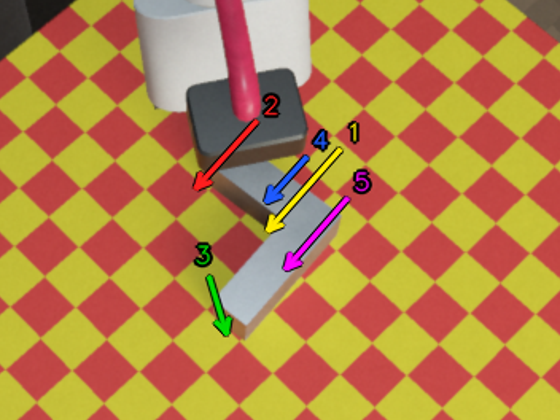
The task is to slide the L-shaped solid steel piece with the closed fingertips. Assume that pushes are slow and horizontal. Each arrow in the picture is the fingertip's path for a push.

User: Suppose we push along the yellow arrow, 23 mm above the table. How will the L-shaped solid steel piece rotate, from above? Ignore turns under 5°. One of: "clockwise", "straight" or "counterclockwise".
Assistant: straight
